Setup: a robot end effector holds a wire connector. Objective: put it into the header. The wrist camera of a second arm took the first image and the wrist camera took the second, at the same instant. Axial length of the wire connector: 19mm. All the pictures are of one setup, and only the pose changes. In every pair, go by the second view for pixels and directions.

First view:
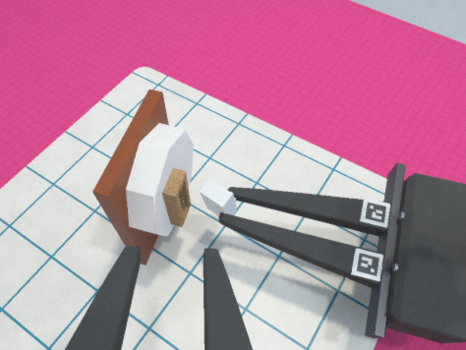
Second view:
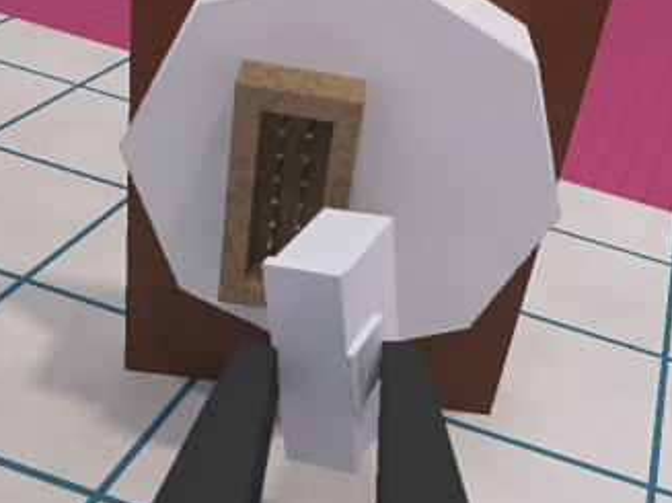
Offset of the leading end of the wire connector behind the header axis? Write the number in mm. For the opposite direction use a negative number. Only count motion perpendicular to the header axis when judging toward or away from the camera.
8.5
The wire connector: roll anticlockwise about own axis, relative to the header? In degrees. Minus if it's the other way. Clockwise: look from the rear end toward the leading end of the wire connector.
12
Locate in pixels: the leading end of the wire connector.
(365, 304)
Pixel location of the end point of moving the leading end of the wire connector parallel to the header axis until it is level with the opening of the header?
(367, 264)

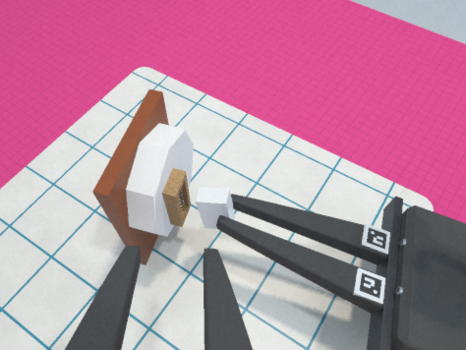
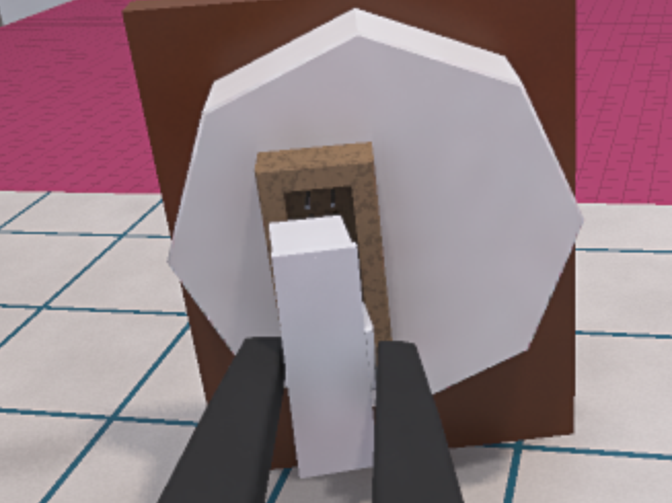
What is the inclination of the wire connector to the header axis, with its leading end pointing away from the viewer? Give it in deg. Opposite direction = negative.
9
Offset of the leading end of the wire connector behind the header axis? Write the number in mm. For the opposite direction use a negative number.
0.4
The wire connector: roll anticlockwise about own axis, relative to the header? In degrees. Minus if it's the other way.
-1
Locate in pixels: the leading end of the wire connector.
(315, 316)
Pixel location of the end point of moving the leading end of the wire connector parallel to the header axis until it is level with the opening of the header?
(316, 279)

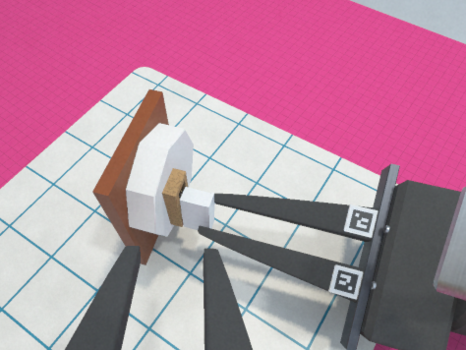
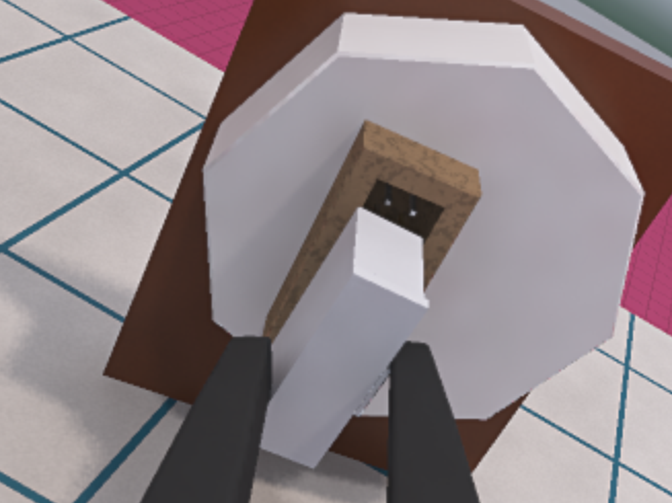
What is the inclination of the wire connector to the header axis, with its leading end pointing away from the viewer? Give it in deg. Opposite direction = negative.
0
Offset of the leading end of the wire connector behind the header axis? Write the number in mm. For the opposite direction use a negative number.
4.4
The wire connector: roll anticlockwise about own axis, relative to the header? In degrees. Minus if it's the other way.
-4
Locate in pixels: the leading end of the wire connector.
(340, 298)
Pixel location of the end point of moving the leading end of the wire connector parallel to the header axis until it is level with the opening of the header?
(340, 298)
